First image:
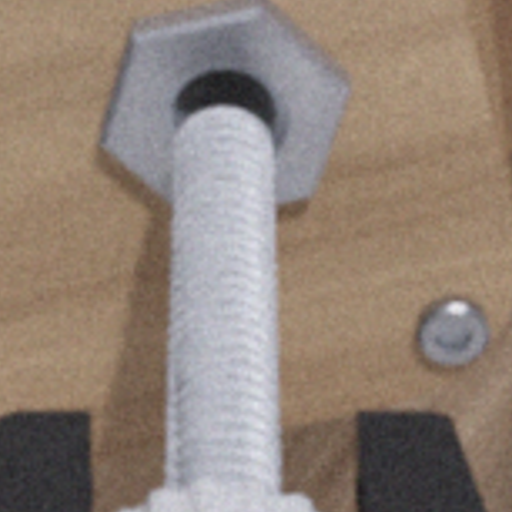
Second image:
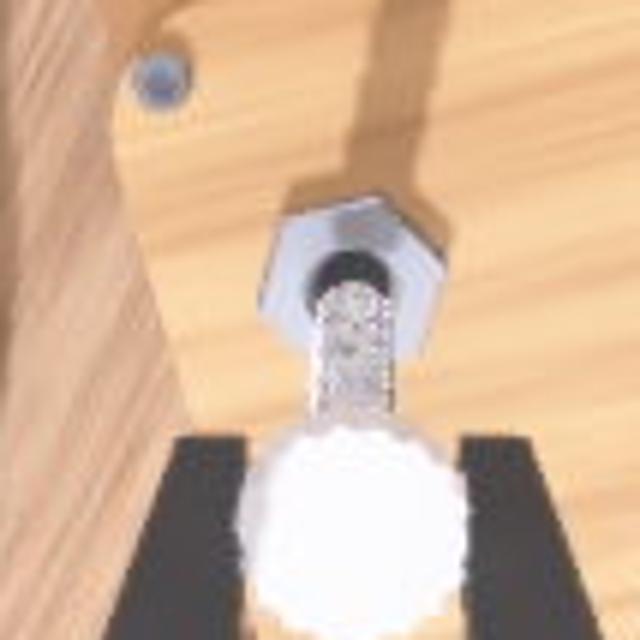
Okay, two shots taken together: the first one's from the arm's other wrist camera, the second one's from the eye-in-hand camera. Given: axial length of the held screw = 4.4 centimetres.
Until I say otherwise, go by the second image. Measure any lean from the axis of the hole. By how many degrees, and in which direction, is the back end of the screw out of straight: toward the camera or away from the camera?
2.2°, toward the camera
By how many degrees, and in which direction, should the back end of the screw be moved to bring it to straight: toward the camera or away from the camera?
2.2°, away from the camera
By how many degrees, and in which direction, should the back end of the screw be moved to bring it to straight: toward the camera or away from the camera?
2.2°, away from the camera
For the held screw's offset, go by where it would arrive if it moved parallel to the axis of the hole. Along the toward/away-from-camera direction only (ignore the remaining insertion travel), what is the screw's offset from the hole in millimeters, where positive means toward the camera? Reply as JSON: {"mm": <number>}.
{"mm": -0.8}
